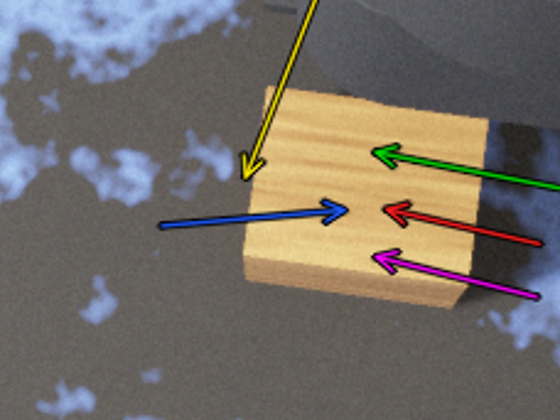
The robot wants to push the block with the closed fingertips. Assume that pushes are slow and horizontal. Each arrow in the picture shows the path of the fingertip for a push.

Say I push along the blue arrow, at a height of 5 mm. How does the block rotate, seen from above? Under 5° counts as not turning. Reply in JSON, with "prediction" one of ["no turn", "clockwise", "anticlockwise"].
{"prediction": "no turn"}
